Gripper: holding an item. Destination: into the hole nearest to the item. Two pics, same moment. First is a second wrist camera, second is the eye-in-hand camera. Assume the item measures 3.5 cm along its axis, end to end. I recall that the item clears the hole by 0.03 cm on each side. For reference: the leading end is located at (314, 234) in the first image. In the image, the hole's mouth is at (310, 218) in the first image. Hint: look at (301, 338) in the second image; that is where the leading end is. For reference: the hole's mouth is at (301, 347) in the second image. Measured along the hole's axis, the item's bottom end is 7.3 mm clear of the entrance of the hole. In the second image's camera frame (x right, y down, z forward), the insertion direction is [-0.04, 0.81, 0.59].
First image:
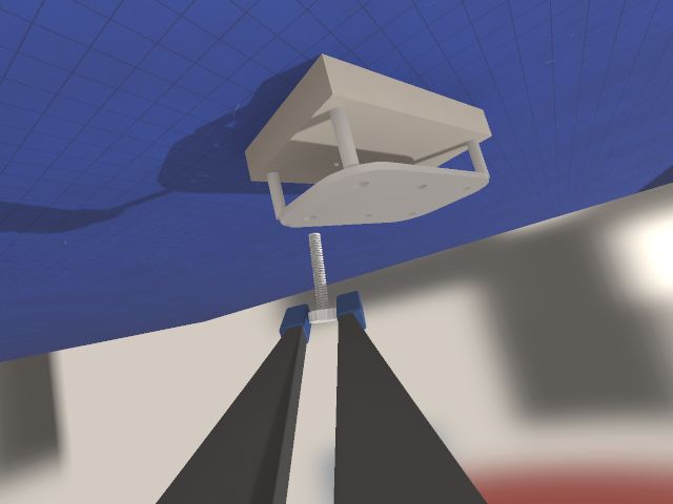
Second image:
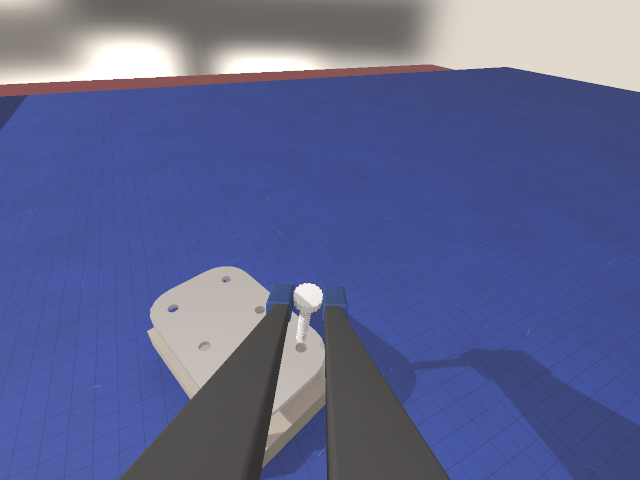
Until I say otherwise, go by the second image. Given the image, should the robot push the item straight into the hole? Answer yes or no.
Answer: No. Tilt the item's rear end 5 deg left and 9 deg away from the camera, pivoting on its leading end. Then guide it straight in.
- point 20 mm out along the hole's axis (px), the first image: (321, 264)
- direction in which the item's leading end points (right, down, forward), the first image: [-0.14, -0.94, 0.30]
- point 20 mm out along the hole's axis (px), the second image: (301, 320)
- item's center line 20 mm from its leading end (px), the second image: (305, 315)
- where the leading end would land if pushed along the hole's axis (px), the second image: (301, 347)
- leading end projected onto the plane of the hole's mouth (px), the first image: (310, 217)
